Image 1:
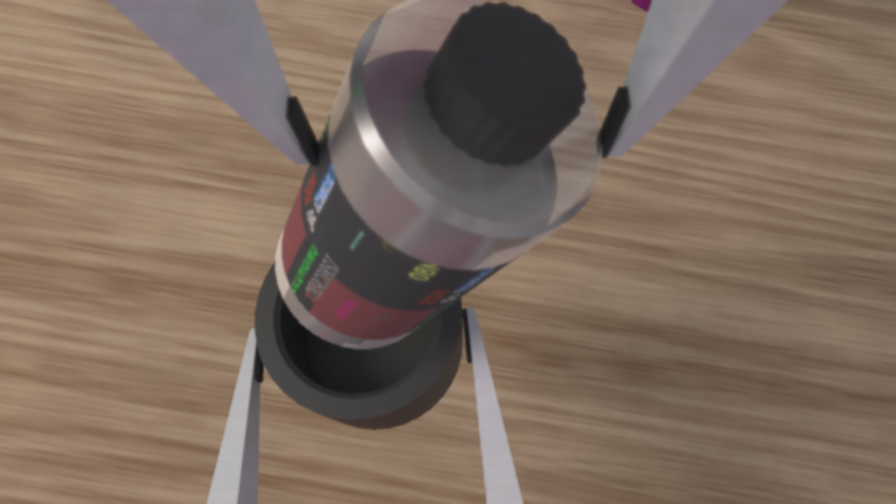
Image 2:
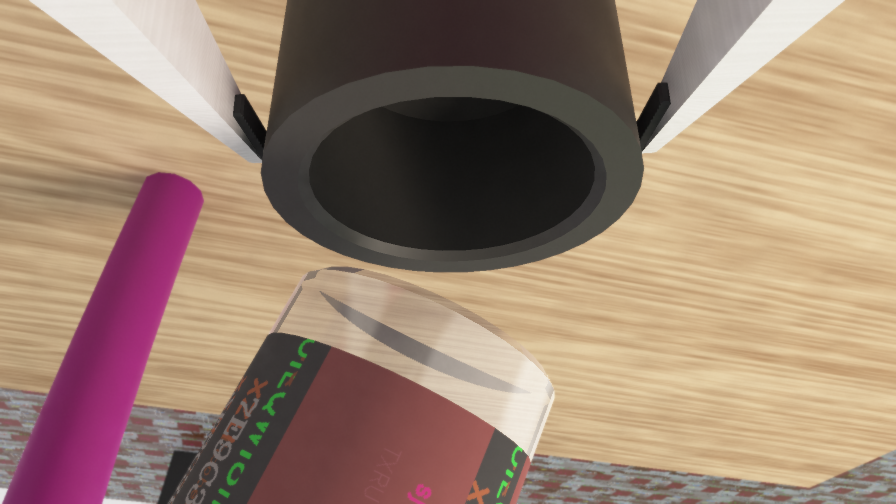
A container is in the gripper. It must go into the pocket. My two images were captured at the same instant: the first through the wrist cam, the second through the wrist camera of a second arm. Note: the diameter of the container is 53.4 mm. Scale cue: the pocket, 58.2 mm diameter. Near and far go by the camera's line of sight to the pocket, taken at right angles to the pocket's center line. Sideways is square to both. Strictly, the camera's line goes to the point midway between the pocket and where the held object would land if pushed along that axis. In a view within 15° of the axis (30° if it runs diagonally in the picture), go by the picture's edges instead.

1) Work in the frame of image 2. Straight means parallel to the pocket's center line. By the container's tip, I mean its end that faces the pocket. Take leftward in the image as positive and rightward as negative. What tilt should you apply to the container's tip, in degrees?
24°
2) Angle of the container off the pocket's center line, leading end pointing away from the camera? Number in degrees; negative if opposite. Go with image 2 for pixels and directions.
-1
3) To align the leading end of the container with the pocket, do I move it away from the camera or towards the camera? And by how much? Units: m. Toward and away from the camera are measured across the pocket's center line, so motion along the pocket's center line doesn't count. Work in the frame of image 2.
0.0070 m towards
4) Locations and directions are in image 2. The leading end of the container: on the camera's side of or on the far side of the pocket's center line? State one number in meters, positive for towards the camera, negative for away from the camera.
-0.0070
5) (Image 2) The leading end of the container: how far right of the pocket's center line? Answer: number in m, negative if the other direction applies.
-0.0047
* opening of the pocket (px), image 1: (357, 311)
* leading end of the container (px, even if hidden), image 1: (358, 269)
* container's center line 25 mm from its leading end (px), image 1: (380, 241)
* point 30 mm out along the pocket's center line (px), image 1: (342, 288)
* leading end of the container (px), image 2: (427, 335)
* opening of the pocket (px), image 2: (451, 197)
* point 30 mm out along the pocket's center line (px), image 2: (452, 337)
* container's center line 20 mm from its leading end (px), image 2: (382, 431)
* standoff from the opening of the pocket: 0.0274 m
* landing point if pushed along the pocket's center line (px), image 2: (429, 214)
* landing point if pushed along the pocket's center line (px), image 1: (370, 292)
